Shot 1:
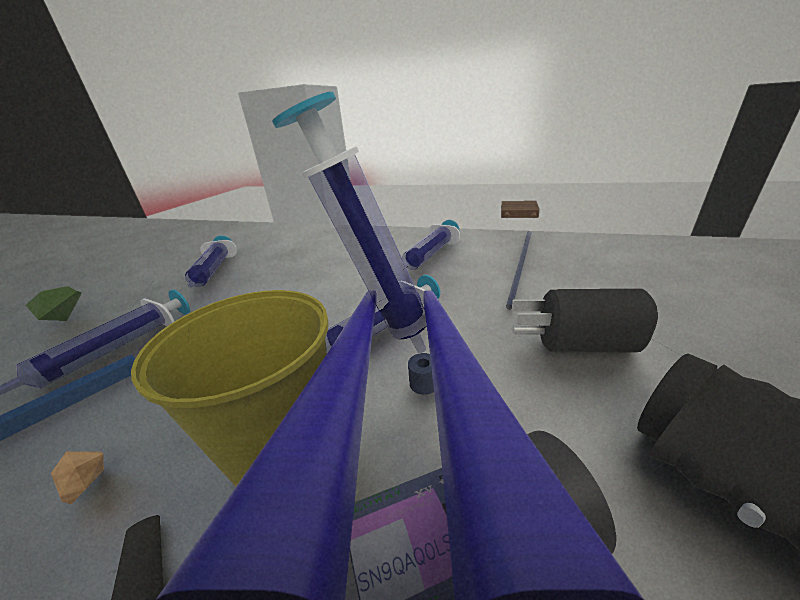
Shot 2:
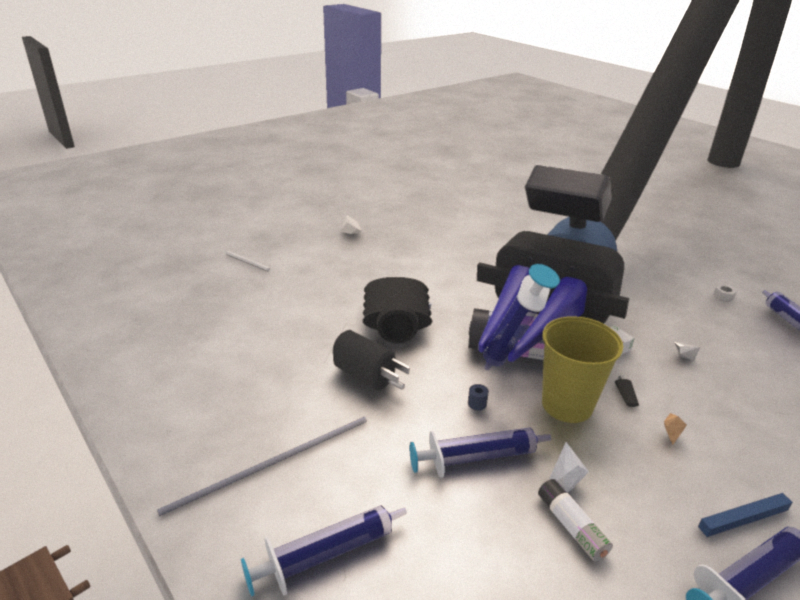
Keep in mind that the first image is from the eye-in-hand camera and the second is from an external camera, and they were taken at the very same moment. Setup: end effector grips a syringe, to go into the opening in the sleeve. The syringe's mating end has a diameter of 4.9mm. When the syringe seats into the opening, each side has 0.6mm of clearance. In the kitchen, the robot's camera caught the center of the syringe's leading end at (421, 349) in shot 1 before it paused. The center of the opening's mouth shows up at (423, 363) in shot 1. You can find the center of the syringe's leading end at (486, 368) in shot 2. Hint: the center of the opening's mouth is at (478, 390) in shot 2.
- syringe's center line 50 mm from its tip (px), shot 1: (369, 243)
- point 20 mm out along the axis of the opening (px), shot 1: (421, 327)
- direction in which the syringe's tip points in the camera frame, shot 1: [0.39, 0.81, 0.44]
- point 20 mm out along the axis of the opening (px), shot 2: (481, 368)
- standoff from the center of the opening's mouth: 15 mm
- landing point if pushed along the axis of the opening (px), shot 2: (484, 384)
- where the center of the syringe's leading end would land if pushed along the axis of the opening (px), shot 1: (423, 376)
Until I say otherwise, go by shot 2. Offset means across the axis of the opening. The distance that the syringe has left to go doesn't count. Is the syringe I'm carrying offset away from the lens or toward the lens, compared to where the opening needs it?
It's offset away from the lens.
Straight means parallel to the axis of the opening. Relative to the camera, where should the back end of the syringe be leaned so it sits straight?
Away from the camera
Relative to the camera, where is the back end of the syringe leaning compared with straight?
Toward the camera
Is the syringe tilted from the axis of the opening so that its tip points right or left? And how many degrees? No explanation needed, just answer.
left, 17°
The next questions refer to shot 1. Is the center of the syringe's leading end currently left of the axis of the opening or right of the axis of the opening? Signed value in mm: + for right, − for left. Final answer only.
0
